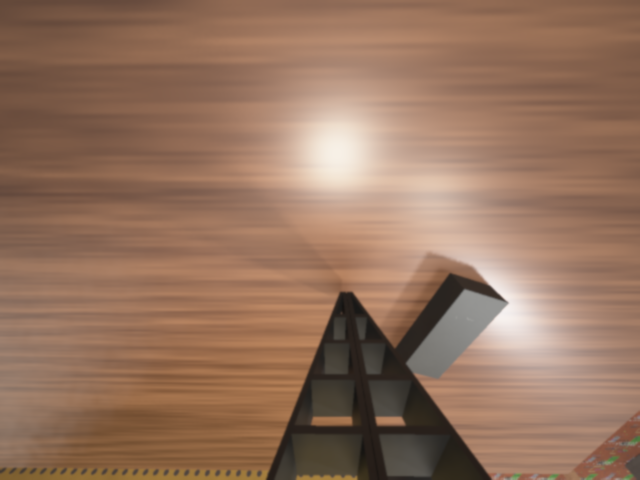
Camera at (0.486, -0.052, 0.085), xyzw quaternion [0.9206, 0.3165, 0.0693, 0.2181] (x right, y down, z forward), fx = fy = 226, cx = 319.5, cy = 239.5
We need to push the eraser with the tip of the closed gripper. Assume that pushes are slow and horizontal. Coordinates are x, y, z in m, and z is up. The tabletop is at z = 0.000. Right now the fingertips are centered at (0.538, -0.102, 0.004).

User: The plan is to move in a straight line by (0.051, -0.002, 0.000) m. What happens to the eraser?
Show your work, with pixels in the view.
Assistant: The push goes from (345, 300) to (417, 348).
In the view, it goes mostly right.
The center of mass is at (443, 329).
The push's line passes below the center of mass.
Pushing right, below the center of mass, turns it counterclockwise.
Answer: It slides, and turns counterclockwise by about 25° (seen from above).

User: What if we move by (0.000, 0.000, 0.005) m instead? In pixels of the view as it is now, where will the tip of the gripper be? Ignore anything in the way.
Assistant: (346, 307)

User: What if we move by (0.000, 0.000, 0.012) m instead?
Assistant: (348, 319)

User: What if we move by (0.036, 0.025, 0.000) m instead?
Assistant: (438, 304)

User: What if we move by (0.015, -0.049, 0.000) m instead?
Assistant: (307, 366)
